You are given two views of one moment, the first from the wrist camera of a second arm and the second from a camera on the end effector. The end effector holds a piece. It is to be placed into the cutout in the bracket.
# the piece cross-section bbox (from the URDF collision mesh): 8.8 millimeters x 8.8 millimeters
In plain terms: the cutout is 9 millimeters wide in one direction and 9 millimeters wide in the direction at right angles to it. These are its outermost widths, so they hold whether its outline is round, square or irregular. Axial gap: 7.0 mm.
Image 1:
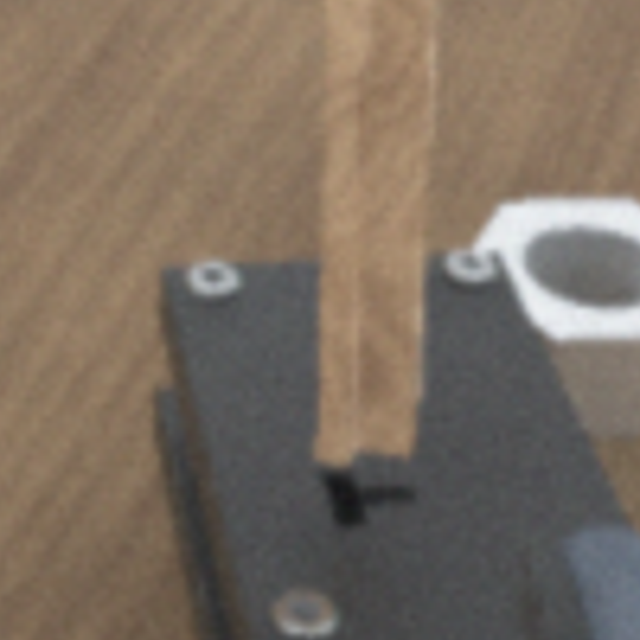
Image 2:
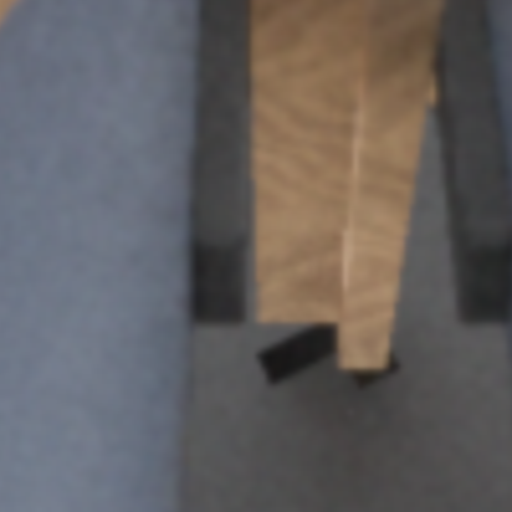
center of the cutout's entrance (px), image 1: [370, 496]
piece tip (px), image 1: [370, 443]
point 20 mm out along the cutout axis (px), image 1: [390, 341]
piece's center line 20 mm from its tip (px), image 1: [376, 273]
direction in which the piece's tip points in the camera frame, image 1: [0.02, 0.85, 0.53]
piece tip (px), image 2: [320, 305]
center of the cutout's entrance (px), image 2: [318, 341]
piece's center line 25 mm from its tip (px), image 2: [327, 191]
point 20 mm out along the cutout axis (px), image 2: [298, 244]
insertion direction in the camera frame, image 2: [0.08, 0.55, 0.83]
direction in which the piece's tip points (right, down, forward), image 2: [0.00, 0.51, 0.86]
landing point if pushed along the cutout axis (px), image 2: [327, 338]
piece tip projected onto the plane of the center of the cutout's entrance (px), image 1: [363, 496]

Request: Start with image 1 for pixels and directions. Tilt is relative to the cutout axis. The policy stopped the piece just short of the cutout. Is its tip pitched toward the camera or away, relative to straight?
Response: Its tip is pitched toward the camera.

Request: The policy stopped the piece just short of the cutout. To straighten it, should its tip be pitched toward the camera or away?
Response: Its tip should be pitched away from the camera.

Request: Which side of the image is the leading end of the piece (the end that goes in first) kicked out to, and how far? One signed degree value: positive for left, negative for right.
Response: -4°

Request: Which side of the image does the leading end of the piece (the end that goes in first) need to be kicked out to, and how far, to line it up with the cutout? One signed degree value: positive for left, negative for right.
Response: 4°

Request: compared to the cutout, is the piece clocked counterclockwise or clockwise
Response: clockwise

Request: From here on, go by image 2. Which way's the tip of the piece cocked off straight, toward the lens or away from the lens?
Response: Away

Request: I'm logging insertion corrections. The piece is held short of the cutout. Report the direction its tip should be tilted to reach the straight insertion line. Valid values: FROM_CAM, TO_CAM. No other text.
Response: TO_CAM
